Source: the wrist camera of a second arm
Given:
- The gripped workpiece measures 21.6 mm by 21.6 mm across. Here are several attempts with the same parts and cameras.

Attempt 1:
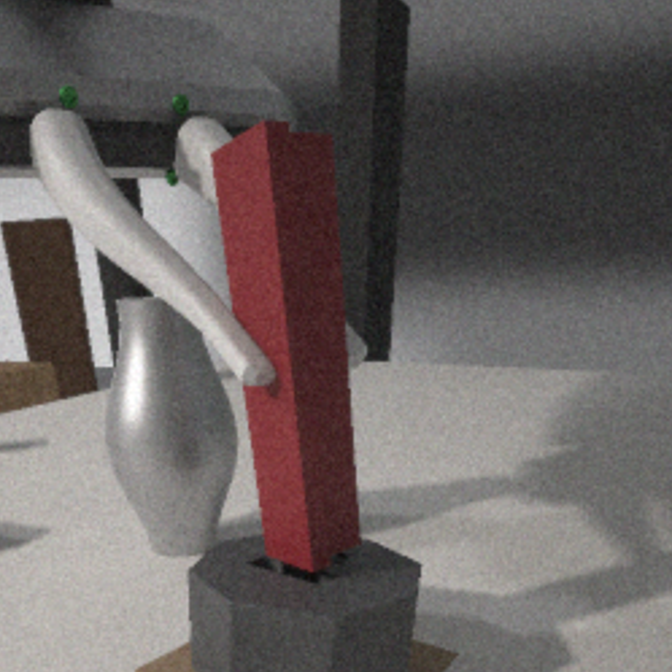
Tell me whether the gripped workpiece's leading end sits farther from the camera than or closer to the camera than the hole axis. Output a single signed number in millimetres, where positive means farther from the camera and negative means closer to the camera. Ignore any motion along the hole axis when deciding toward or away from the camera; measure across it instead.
1.8
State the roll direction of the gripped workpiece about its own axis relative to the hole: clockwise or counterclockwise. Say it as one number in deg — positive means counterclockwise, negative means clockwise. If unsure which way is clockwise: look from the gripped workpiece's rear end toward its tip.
-19
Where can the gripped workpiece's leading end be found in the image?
[319, 551]
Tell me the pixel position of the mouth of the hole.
[308, 561]
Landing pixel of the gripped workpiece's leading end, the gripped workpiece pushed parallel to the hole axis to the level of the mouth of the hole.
[319, 560]

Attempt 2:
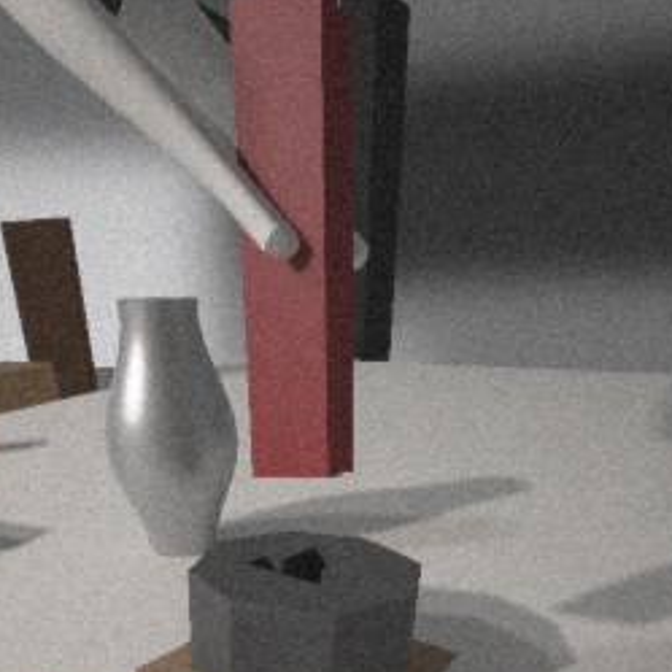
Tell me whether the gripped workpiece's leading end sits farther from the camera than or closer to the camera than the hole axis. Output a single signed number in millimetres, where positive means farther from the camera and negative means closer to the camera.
-8.9
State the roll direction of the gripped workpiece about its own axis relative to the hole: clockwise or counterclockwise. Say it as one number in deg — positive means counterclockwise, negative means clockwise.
0
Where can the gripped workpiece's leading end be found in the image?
[314, 474]
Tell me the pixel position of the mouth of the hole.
[308, 561]
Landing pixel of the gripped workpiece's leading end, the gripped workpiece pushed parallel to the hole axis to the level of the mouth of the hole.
[309, 573]

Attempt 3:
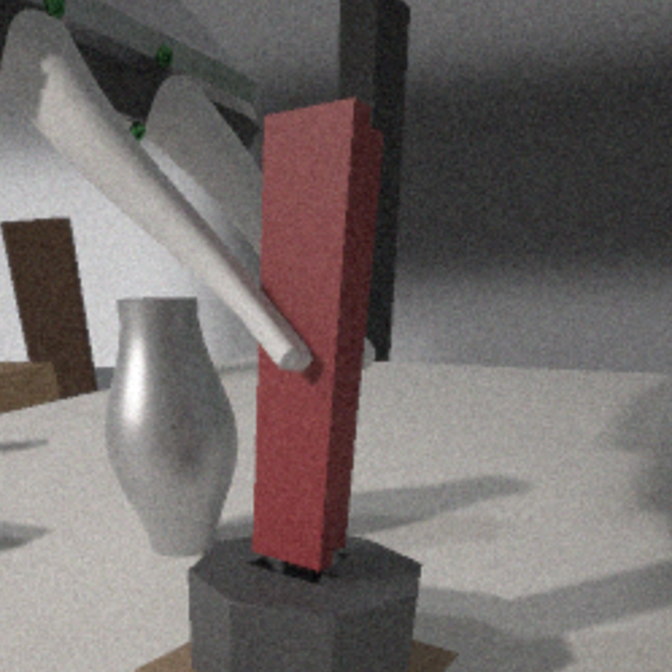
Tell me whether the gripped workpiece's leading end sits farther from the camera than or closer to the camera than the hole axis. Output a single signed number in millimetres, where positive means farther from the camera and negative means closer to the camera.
-2.4
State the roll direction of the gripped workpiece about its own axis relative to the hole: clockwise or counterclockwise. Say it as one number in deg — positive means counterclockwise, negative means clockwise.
-1
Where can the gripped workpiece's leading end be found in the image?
[308, 551]
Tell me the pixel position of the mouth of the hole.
[308, 561]
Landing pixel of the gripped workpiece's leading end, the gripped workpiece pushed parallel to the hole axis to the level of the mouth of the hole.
[308, 564]

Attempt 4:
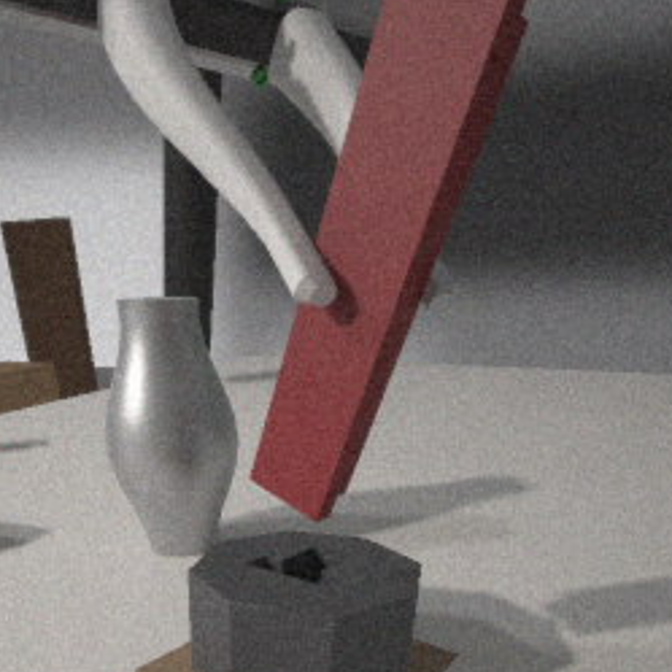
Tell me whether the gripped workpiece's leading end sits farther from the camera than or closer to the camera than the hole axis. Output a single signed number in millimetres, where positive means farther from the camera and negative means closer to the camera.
-6.0
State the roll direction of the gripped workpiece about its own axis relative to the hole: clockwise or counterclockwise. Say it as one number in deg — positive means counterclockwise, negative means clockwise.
-1
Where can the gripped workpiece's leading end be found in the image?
[307, 492]
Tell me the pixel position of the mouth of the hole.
[308, 561]
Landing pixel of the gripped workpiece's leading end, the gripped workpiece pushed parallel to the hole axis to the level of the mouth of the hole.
[303, 569]

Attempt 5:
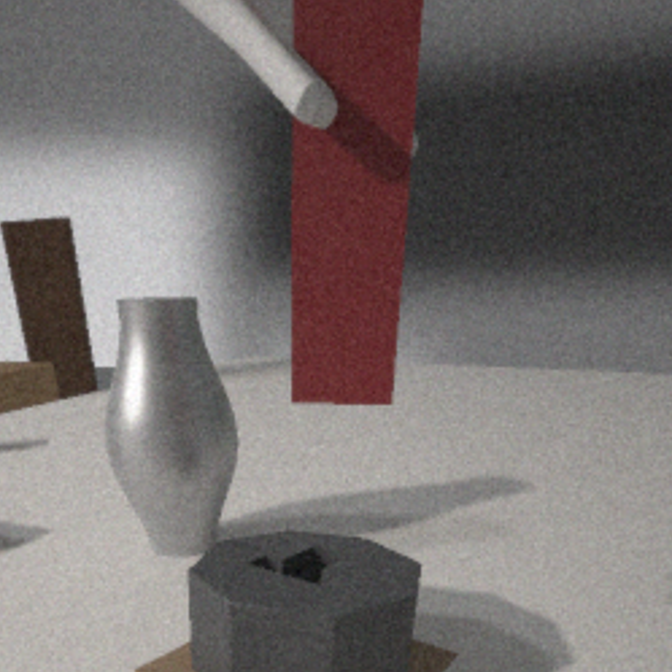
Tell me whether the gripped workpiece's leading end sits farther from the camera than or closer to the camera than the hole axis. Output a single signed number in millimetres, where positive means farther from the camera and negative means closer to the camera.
-10.6
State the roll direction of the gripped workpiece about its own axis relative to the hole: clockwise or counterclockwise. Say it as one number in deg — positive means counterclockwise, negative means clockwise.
27
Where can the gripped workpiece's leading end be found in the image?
[344, 396]
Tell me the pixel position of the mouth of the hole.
[308, 561]
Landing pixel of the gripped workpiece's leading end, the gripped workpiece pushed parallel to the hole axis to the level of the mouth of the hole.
[332, 577]

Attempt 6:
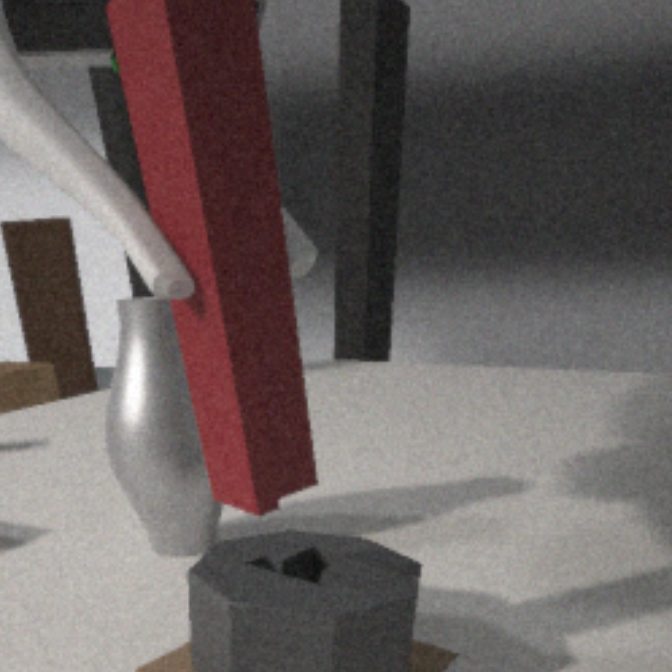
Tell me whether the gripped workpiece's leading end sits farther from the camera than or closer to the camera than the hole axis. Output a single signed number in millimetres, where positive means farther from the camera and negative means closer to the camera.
-10.2
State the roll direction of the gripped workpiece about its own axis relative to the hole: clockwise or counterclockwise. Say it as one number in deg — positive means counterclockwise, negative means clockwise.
-19
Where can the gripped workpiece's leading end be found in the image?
[271, 494]
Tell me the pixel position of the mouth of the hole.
[308, 561]
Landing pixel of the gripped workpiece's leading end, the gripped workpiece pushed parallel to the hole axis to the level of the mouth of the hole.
[269, 573]
